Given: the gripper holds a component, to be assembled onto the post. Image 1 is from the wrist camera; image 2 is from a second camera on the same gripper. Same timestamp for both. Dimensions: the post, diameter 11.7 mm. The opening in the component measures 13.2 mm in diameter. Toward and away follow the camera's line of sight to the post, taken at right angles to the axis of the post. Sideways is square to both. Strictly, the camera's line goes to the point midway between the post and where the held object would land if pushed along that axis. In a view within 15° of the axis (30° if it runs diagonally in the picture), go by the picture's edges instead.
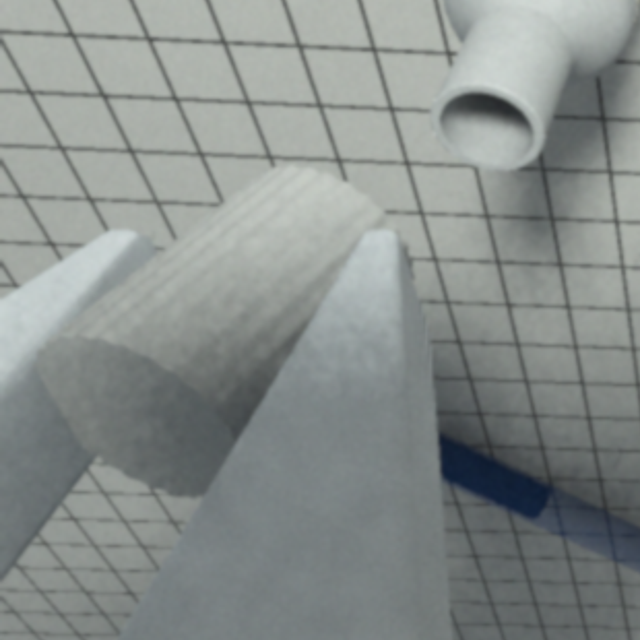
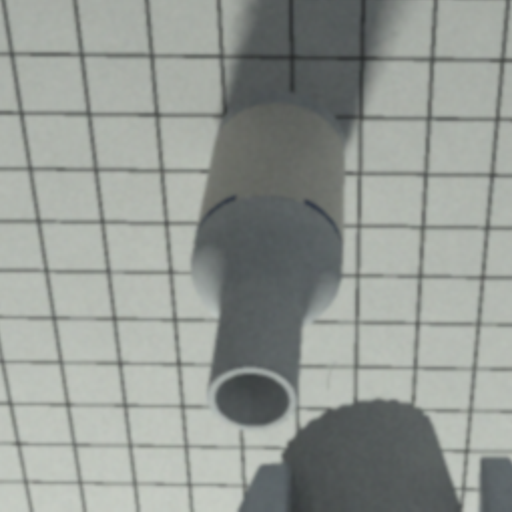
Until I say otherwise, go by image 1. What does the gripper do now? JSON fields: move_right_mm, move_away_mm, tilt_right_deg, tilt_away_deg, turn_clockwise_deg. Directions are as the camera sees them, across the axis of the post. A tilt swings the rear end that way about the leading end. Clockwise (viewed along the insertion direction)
{"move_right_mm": 8.8, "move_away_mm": -11.6, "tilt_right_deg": 15, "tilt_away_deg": -1, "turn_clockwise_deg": 0}
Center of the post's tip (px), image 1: (487, 129)
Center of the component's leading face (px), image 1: (329, 243)
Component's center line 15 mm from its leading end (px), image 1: (225, 340)
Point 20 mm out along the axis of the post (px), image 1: (431, 261)
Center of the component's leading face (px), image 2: (357, 450)
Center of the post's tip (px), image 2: (252, 400)
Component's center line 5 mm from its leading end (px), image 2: (368, 489)
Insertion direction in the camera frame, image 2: [0.01, -0.47, 0.88]
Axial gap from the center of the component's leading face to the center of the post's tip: 12.3 mm
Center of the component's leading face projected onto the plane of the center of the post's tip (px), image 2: (357, 369)
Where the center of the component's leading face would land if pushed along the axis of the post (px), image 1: (371, 165)
